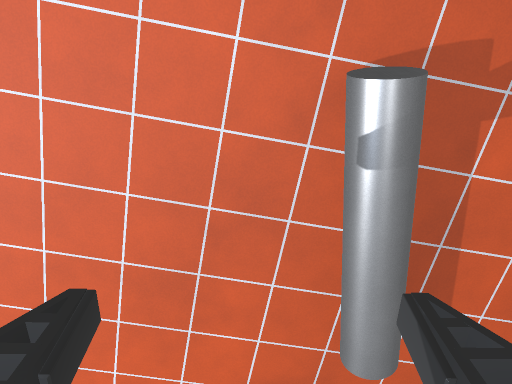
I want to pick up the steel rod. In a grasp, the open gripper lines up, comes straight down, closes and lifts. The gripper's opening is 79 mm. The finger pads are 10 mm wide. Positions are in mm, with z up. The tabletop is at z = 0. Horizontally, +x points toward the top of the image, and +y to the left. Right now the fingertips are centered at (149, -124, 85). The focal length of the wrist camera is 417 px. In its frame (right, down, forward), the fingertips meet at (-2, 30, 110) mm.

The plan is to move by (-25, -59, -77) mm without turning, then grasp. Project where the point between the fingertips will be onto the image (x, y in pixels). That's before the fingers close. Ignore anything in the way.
(379, 236)

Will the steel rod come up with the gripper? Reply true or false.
true

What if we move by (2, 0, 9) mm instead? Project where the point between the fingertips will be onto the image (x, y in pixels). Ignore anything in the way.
(249, 324)

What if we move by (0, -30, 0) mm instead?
(362, 305)

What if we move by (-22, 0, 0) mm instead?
(250, 368)
